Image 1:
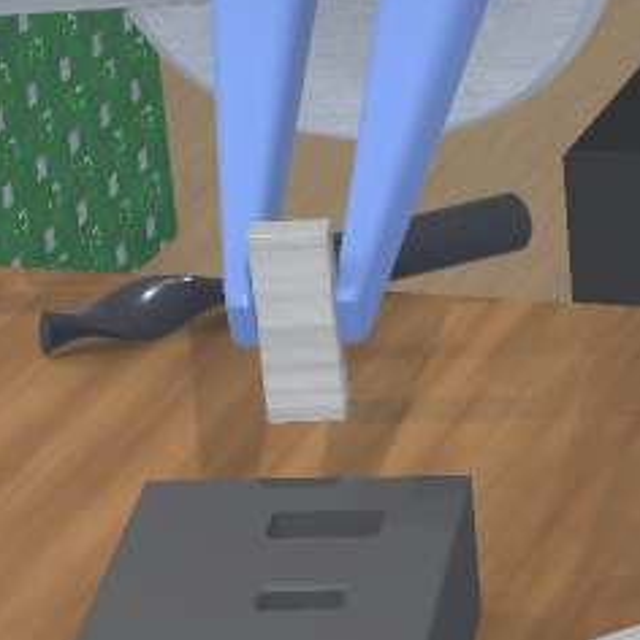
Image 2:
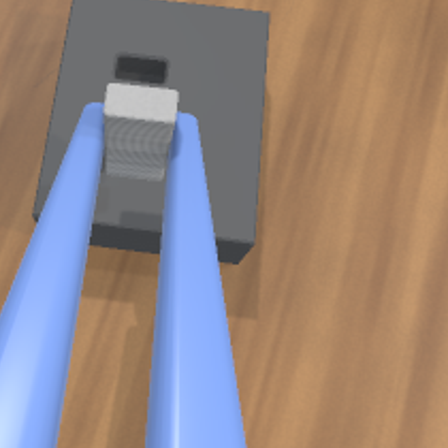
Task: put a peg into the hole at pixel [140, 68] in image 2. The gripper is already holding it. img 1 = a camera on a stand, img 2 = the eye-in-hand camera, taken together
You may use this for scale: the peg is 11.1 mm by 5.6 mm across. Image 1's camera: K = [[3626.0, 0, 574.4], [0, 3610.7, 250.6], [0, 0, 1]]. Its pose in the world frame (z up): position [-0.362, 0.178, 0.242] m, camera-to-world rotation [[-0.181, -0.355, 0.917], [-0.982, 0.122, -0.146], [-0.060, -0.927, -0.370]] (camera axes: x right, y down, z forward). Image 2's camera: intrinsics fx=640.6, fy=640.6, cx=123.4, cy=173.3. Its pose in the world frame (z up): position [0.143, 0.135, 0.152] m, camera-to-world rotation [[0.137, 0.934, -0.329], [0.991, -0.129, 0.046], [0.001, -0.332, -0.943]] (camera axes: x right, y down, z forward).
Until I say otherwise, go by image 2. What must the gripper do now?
Shift the peg 28.7 mm away from the viewer. Then push it straight in.
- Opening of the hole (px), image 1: x=300, y=596
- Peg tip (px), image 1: x=309, y=414
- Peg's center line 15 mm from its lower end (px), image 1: x=298, y=315
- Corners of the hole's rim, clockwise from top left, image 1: x=262, y=587, x=346, y=586, x=340, y=606, x=254, y=607
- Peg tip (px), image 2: x=135, y=164
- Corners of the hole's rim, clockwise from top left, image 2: x=117, y=54, x=167, y=59, x=164, y=83, x=114, y=77
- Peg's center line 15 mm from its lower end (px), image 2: x=138, y=135
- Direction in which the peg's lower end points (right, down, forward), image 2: [-0.01, 0.33, 0.94]
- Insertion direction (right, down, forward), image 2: [0.00, 0.33, 0.94]
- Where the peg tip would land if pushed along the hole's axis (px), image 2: x=134, y=187
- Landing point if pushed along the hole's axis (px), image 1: x=318, y=503
